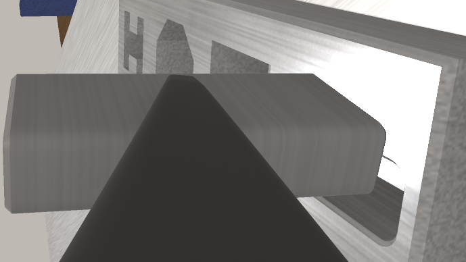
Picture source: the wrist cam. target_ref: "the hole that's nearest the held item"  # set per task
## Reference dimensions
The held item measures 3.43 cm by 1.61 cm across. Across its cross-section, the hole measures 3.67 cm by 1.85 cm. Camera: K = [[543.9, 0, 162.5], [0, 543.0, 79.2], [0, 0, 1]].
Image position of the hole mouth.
[340, 175]

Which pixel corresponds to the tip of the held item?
[341, 127]

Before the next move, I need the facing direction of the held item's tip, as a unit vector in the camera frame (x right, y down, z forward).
[0.98, 0.00, 0.22]

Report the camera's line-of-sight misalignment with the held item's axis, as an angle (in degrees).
59.4

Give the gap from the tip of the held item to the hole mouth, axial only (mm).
3.8

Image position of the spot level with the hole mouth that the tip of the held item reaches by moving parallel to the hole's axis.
[354, 126]

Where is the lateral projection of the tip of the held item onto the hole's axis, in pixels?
[327, 177]

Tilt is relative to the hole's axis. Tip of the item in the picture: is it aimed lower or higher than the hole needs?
lower

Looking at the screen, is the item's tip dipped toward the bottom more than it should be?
Yes

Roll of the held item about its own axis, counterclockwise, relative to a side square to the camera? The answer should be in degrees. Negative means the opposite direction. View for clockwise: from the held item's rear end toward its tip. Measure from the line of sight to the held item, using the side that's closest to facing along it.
-26.0

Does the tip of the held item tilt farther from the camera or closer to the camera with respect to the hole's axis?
closer

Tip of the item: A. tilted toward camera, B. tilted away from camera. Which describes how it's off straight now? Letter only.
A

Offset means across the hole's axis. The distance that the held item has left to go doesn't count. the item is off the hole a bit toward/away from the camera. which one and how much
toward, 8.2 mm

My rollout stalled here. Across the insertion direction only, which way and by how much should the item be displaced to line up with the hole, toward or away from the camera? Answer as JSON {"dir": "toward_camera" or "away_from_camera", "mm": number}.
{"dir": "away_from_camera", "mm": 8.2}

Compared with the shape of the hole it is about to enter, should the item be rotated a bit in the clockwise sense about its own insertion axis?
No

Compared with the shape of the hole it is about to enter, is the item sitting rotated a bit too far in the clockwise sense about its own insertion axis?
Yes
